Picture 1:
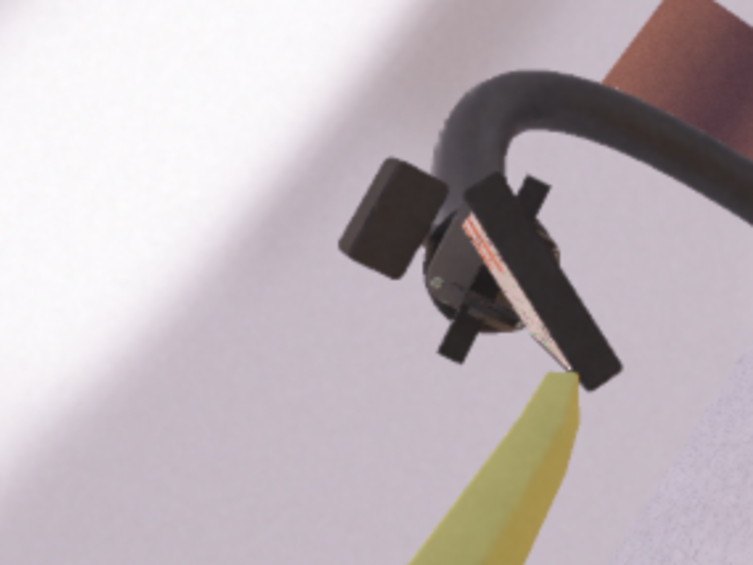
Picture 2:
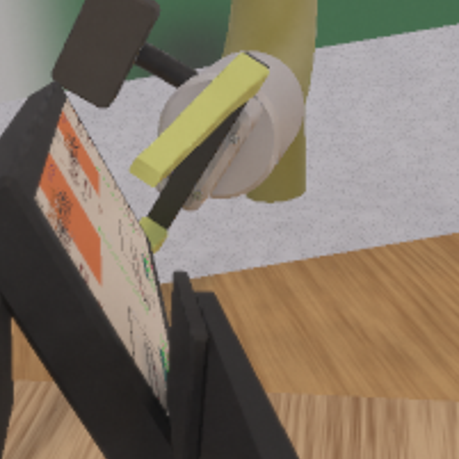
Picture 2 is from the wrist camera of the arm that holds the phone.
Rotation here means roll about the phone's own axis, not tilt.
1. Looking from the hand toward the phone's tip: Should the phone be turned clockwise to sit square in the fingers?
yes
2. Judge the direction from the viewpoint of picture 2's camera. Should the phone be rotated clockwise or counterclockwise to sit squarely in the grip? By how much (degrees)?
30.9° clockwise
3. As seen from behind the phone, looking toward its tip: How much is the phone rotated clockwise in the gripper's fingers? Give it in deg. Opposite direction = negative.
-30.9
